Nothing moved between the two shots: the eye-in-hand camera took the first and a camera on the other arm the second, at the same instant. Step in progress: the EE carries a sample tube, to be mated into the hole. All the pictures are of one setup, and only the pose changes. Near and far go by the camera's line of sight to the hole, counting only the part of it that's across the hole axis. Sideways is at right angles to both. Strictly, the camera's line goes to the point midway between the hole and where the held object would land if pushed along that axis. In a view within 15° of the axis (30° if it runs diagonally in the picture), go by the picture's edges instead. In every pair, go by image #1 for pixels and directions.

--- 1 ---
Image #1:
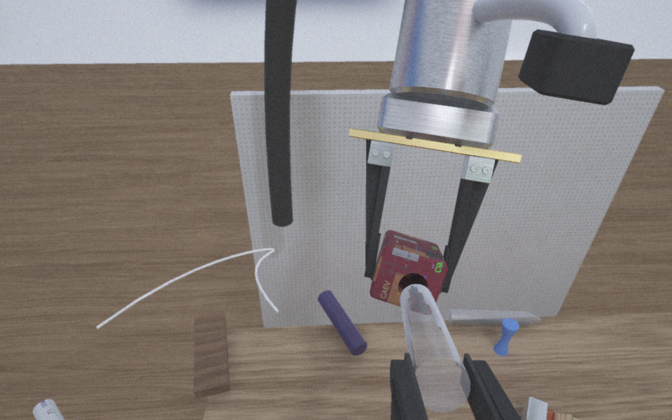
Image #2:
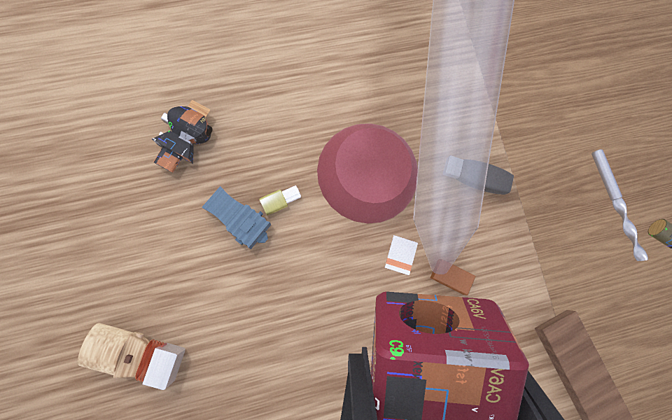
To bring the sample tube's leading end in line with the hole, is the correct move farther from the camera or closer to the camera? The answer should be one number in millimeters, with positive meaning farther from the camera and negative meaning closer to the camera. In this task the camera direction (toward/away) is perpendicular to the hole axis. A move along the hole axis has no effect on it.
3.2

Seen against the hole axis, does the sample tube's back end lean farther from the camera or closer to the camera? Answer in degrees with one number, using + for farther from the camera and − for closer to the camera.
-4

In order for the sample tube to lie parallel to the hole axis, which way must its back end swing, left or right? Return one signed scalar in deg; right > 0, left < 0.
-3
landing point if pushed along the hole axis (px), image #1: [413, 283]

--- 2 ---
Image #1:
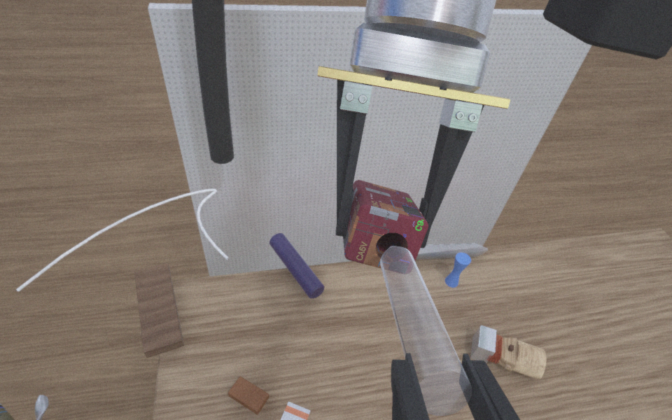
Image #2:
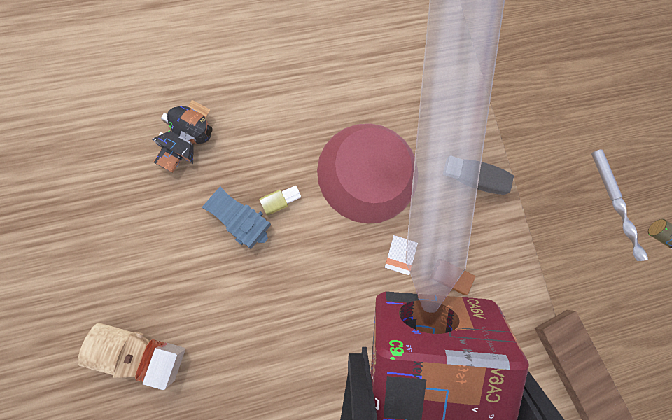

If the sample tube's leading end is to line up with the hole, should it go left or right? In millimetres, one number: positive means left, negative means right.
0.0

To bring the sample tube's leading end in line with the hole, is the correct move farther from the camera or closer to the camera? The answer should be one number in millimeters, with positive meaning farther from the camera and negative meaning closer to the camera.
0.0

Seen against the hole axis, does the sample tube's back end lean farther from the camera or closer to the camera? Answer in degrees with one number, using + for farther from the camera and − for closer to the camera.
0

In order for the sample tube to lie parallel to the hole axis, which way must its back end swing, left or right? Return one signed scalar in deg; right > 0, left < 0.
0
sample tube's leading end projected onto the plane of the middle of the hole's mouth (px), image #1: [391, 247]

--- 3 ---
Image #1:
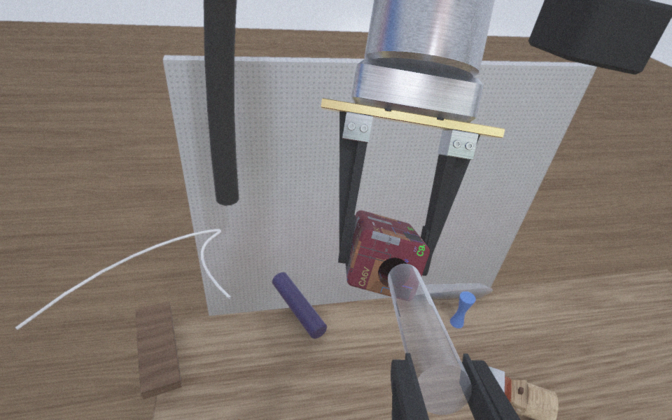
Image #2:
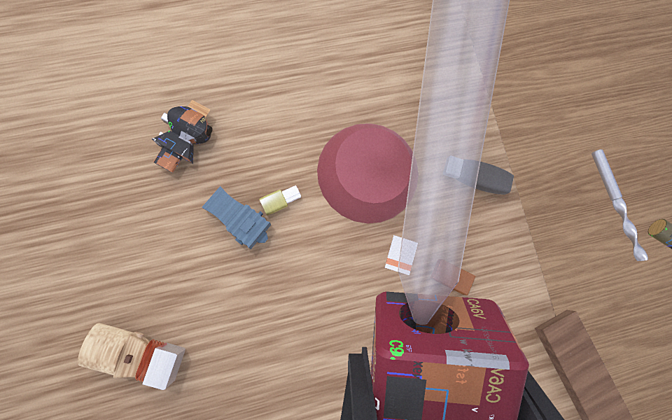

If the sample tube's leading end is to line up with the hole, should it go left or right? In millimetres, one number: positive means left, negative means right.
4.9

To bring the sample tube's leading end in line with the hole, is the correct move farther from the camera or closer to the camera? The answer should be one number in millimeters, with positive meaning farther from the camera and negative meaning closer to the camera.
0.7

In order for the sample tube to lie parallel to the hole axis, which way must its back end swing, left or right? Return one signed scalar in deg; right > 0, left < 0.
2
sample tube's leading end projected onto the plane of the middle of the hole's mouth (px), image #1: [400, 269]

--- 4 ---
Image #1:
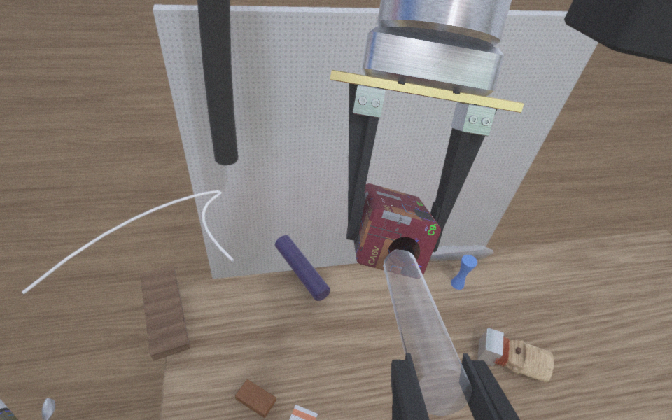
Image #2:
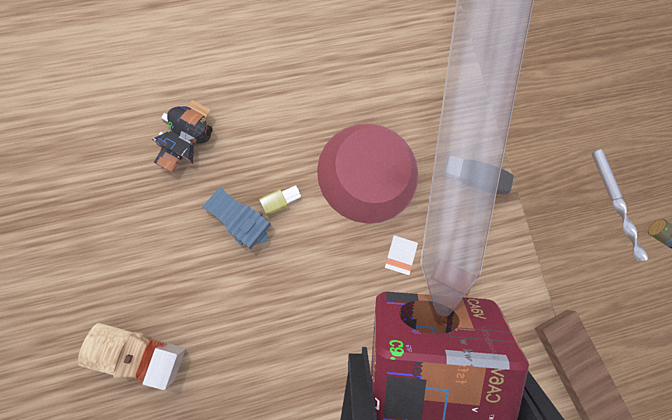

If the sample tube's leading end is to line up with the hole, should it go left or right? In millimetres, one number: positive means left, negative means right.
-5.1

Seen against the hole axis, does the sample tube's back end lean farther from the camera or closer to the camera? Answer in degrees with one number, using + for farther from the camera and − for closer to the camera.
-2

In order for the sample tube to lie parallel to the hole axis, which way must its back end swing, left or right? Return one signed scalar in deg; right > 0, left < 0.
1
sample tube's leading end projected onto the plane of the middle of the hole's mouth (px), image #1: [395, 252]
